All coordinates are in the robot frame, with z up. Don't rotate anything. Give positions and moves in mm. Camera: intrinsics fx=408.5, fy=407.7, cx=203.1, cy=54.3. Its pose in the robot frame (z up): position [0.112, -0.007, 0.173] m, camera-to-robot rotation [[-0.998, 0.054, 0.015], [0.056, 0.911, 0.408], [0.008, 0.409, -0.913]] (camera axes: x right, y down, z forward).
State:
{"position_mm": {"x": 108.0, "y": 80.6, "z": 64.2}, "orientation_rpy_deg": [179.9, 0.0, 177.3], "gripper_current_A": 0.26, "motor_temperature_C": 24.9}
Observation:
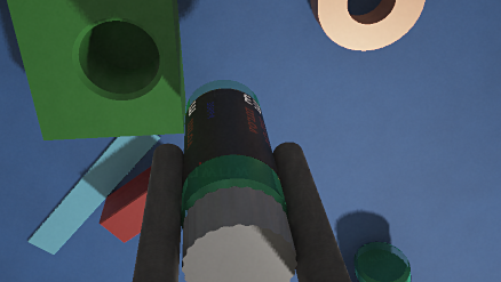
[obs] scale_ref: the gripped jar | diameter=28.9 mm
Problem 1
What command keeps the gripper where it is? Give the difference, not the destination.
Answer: {"x": 0.0, "y": 0.0, "z": 0.0}
